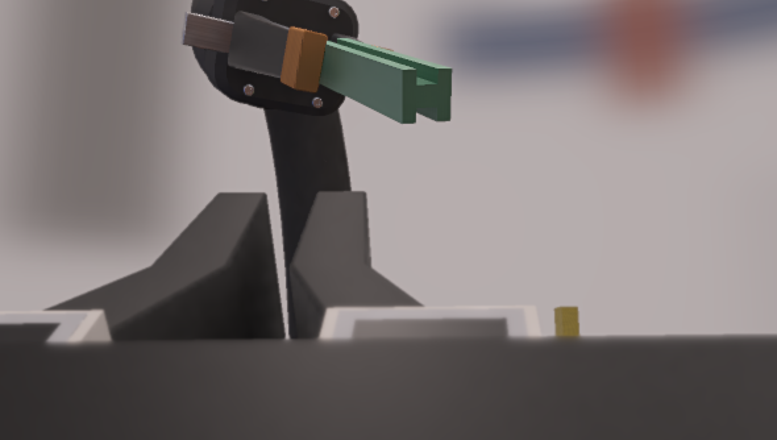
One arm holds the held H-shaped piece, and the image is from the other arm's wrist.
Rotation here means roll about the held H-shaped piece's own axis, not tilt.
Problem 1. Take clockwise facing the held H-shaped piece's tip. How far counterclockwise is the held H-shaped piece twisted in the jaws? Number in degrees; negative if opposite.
13
